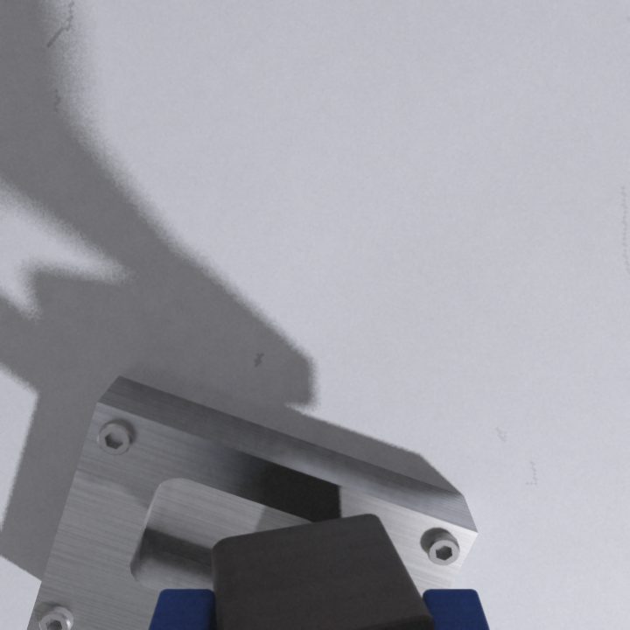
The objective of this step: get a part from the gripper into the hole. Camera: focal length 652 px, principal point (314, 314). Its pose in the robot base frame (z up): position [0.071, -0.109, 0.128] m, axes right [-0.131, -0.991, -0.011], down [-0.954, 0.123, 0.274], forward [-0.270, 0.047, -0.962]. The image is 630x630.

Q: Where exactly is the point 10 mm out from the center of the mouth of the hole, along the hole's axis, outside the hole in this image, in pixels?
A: (218, 587)

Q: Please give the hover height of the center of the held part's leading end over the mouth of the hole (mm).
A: 13 mm

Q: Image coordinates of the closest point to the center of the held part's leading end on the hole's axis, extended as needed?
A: (216, 597)

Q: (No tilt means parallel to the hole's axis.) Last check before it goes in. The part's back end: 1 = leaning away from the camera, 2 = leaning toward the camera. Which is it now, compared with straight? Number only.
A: 1

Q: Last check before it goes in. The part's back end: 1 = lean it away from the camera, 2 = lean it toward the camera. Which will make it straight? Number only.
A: 2

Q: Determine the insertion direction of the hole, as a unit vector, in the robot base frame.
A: [0.00, 0.00, -1.00]

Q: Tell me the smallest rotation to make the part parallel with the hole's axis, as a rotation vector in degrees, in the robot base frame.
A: [-15, 9, 0]

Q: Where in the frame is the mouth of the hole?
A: (225, 554)

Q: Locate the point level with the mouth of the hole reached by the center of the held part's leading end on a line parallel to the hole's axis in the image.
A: (300, 531)

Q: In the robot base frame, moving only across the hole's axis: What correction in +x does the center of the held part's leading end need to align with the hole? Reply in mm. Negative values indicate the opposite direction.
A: -3

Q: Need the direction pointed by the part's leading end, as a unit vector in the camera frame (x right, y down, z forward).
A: [-0.26, -0.37, 0.89]

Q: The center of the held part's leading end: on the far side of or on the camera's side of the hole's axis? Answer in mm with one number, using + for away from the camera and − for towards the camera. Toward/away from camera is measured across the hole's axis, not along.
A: -8

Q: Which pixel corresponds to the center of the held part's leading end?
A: (298, 572)

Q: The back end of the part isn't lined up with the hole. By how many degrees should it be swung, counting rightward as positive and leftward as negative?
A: -16°

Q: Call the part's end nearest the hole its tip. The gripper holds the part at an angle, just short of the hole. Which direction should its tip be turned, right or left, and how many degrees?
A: Right, 16 degrees

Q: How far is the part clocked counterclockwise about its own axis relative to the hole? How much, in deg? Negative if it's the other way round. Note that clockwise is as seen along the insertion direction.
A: +21
